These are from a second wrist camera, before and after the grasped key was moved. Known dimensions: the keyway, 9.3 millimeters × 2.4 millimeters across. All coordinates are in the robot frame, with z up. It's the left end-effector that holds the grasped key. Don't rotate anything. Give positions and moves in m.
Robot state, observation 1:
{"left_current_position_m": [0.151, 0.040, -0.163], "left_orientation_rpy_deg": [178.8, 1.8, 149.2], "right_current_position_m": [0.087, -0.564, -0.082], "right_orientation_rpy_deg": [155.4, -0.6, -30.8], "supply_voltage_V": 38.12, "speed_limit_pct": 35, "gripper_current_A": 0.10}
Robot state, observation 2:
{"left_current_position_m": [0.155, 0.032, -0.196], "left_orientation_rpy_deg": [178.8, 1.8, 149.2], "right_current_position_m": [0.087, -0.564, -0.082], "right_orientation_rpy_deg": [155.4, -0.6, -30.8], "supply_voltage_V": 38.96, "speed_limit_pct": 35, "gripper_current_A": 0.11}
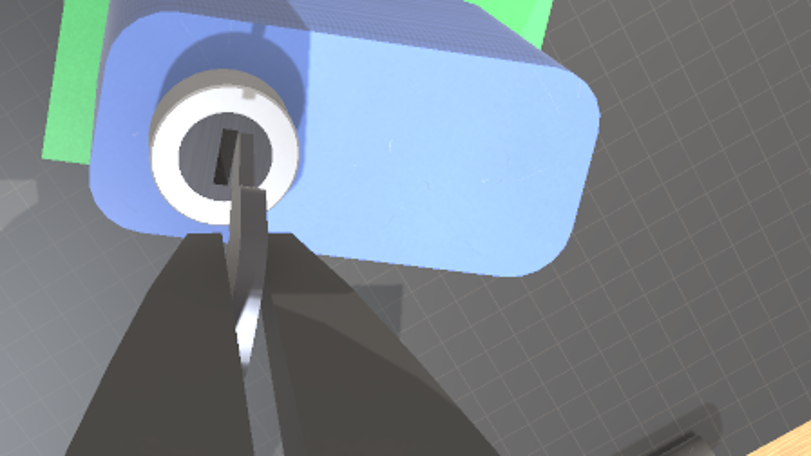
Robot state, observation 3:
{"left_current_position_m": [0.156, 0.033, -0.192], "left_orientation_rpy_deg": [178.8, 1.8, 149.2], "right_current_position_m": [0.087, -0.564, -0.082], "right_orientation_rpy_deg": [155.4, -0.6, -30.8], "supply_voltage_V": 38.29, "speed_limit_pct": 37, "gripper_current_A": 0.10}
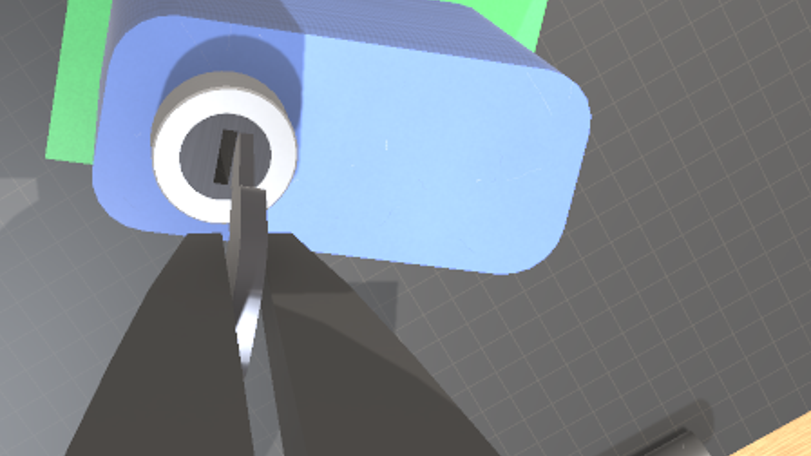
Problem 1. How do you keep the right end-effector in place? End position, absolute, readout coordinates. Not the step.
[0.087, -0.564, -0.082]

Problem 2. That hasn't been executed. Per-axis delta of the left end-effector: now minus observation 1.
[0.005, -0.007, -0.029]
